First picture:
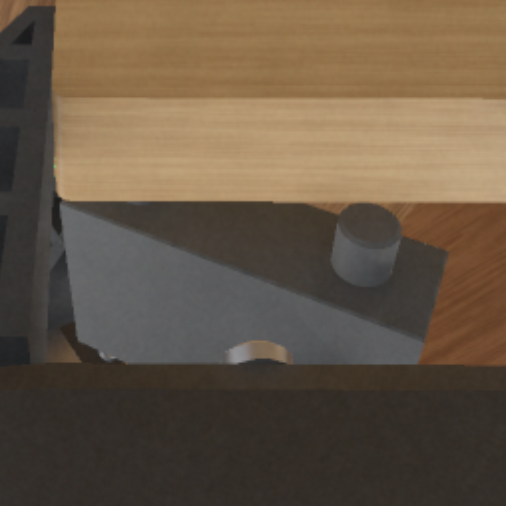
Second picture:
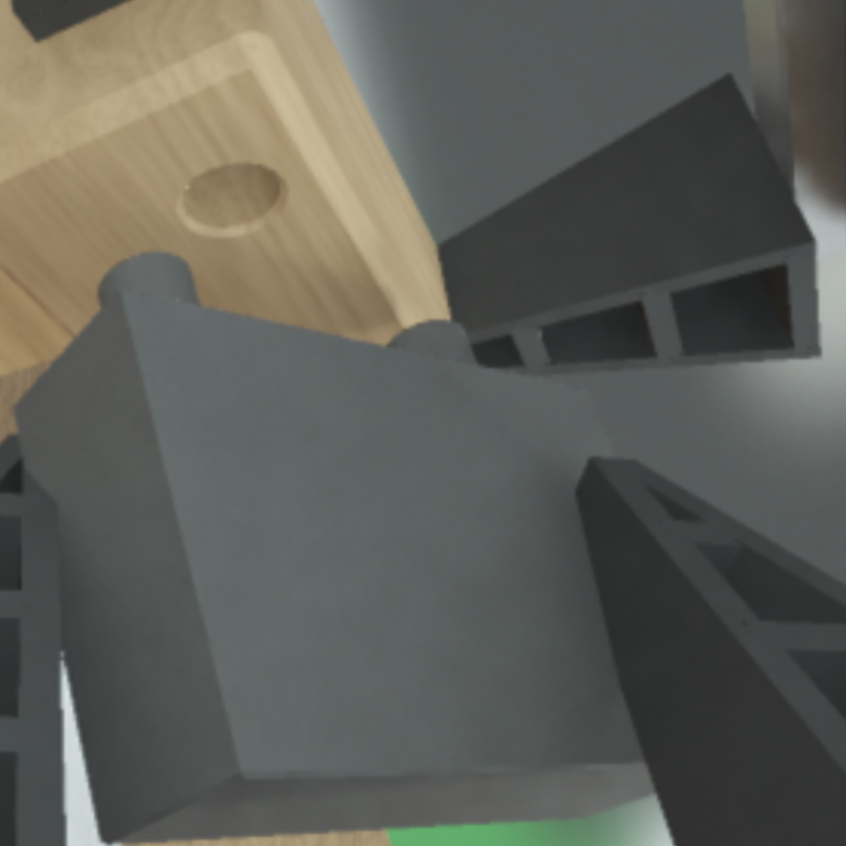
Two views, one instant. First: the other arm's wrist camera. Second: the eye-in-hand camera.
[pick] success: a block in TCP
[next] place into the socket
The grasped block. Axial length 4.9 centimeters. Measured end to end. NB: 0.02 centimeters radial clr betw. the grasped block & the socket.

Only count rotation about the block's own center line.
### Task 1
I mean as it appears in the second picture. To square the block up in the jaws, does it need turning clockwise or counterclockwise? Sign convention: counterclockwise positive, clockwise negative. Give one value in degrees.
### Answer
28
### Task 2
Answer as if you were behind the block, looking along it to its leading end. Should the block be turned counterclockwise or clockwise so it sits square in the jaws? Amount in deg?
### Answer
counterclockwise, 28 deg
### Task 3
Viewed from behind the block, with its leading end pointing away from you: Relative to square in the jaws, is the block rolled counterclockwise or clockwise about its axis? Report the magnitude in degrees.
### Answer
clockwise, 28 deg
